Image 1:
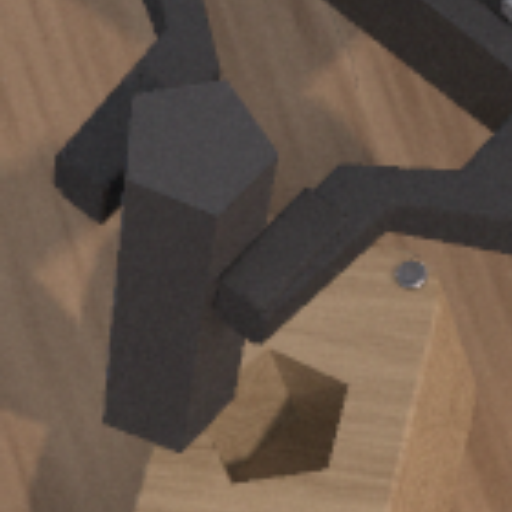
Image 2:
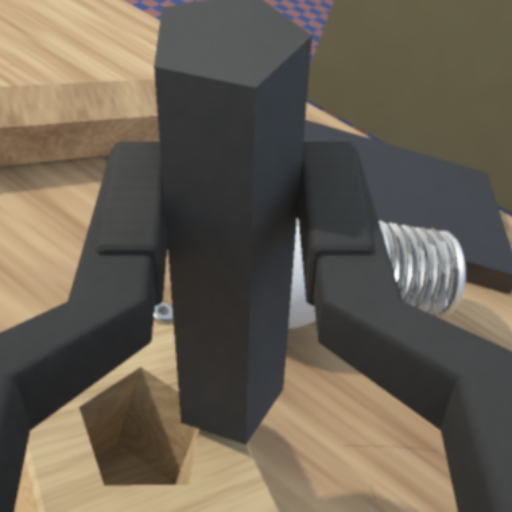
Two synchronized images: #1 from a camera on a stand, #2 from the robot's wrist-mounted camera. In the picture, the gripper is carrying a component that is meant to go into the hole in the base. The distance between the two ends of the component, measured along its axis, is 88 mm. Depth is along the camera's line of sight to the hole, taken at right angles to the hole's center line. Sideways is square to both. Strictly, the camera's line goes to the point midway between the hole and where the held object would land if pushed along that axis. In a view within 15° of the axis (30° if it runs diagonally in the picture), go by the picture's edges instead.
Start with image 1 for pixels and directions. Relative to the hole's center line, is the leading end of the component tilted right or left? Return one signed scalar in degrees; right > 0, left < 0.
-13
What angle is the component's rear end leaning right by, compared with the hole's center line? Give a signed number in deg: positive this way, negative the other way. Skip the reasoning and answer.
13
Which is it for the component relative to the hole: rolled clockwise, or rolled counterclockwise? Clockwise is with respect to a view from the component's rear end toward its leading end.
Clockwise
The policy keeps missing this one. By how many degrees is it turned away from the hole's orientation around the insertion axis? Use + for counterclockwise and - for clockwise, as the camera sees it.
-26°
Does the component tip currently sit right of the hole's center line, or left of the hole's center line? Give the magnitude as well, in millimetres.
Left, 14 mm
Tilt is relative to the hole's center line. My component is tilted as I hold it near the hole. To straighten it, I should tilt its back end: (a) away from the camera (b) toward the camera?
a
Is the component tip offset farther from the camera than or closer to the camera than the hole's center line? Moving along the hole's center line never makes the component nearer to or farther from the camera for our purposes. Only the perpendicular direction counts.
Farther
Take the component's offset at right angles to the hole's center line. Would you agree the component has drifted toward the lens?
No
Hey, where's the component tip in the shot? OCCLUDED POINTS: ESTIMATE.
[163, 391]
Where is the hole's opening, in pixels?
[274, 418]
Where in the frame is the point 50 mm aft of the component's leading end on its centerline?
[181, 259]
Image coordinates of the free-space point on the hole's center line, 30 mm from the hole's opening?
[234, 332]
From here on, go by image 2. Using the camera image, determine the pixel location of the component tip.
[227, 389]
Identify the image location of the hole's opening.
[143, 427]
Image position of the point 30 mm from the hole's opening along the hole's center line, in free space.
[178, 322]
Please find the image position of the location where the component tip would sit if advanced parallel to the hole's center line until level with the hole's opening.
[222, 403]
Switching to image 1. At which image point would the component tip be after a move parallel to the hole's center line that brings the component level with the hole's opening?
[170, 403]
